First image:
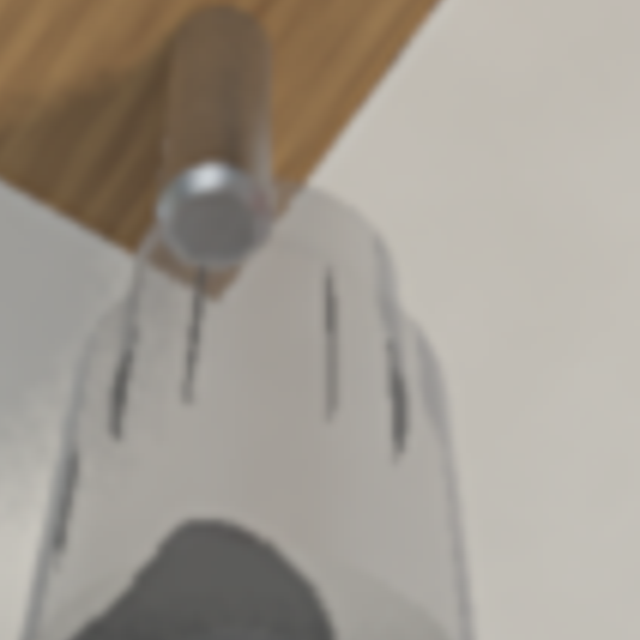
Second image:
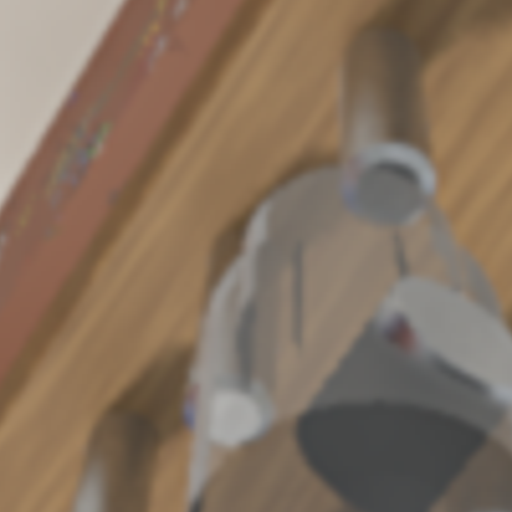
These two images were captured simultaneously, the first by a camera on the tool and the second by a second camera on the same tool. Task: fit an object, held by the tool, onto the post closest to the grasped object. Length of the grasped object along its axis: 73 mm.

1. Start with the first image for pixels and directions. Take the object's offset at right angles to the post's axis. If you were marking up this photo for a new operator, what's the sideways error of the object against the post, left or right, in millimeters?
Right, 3.6 mm
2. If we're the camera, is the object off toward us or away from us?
toward us
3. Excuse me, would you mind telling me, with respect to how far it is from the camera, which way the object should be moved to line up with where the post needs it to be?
Farther from the camera
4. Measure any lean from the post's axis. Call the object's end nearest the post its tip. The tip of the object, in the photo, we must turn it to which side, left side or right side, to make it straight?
left
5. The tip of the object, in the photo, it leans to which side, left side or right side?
right
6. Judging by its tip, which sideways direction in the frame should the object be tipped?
Left
